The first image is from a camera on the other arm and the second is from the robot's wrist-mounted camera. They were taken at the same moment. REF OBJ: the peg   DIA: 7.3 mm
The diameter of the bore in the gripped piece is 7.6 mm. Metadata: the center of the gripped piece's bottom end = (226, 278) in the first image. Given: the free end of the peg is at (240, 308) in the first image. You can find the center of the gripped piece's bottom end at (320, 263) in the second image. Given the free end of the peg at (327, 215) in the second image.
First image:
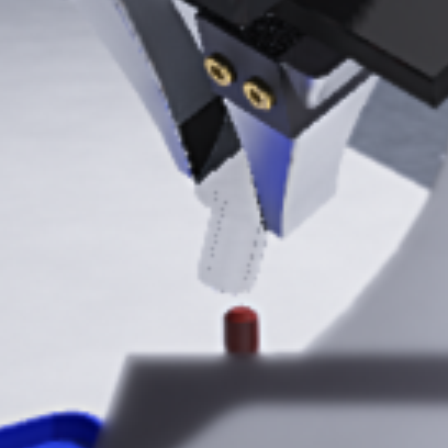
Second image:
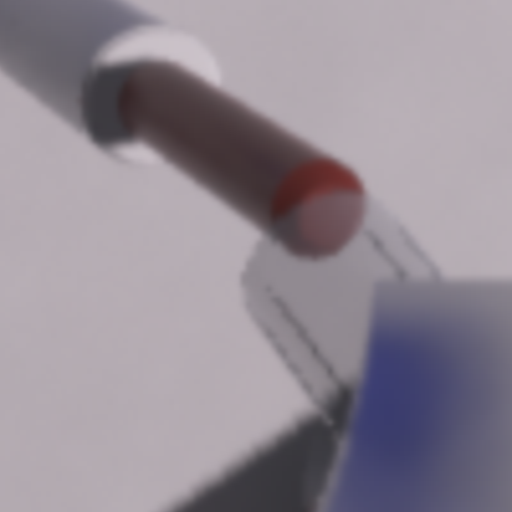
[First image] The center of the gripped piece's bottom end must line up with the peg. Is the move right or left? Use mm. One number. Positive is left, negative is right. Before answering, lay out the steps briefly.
Leading end at (226, 278), peg at (240, 308)
Gap along the axis ≈ 7.4 mm
Pushed straight on, it lands at (227, 314)
Its miss has a component of 13.1 px left
Scale that way ≈ 5.15 px/mm
Offset = 13.1 / 5.15 = 2.5 mm
Answer: -2.5
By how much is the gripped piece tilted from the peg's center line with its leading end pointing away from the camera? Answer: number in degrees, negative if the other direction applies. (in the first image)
13
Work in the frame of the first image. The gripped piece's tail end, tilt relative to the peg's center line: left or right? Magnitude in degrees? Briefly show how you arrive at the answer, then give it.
Leading end at (226, 278)
20 mm back along its center line: (248, 191)
If it were straight, that would be at (222, 180)
The difference has a component of 25.4 px right
At about 5.35 px/mm, that's 25.4 / 5.35 = 4.7 mm
Its tail end leans asin(4.7 / 20) = 14° that way, so its leading end points left
Answer: 14° right
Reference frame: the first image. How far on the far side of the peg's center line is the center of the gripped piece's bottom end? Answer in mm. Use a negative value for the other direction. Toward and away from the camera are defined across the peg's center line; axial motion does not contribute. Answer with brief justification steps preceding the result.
The first image: leading end at (226, 278), peg at (240, 308)
The second image: leading end at (320, 263), peg at (327, 215)
Let g be the gap along the axis, d the offset away from the first image's camera, and s the offset to the right in the first image
s ≈ -2.6 mm
In the first image it looks 6.1 mm out along the axis: 0.94 g + 0.33 d = 6.1
In the second image it looks 2.8 mm across the axis (down is positive): -1.0 d - 0.07 s = 2.8
Solving: g = 7.4 mm, d = -2.6 mm
Answer: -2.6
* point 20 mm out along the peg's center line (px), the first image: (237, 212)
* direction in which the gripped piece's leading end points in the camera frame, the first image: [-0.31, 0.84, 0.44]
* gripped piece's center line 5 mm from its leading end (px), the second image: (354, 307)
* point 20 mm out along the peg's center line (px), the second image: (454, 301)
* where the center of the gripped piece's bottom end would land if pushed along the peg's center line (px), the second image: (279, 232)
